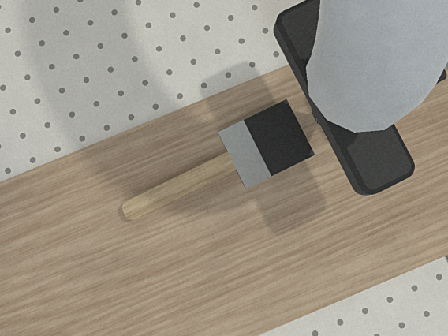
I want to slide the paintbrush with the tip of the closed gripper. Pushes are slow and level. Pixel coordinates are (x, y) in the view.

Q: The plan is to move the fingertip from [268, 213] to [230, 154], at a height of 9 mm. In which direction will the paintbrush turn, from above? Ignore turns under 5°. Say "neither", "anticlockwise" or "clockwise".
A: neither
